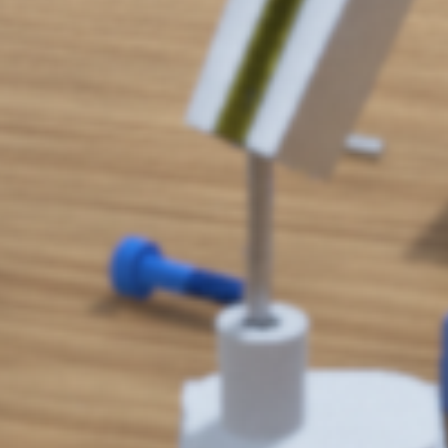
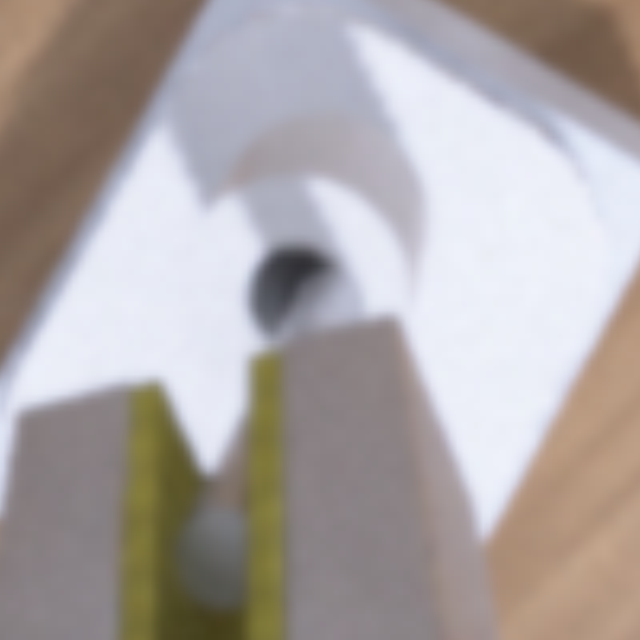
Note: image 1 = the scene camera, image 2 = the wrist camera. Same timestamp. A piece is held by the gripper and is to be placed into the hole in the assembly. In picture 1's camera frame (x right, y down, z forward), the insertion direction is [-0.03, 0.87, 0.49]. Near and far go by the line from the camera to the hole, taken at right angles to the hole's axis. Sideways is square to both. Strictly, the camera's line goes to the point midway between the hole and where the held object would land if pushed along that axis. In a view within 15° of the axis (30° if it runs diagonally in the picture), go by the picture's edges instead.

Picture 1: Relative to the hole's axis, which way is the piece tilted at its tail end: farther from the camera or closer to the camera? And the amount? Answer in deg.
1° closer
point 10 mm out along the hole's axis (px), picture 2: (269, 353)
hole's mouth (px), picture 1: (262, 321)
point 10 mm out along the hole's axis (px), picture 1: (262, 261)
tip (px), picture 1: (257, 314)

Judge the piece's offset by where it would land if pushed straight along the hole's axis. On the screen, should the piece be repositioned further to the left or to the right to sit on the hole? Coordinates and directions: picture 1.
It should be repositioned further to the right.

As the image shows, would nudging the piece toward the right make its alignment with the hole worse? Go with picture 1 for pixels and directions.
No
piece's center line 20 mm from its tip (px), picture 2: (277, 431)
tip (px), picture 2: (331, 307)
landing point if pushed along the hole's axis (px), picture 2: (331, 305)
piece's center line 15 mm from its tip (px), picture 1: (259, 223)

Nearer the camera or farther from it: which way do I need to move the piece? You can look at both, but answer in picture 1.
Nearer the camera.

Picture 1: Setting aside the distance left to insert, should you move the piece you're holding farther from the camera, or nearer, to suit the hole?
Nearer
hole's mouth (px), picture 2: (292, 297)
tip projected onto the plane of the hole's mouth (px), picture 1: (257, 316)
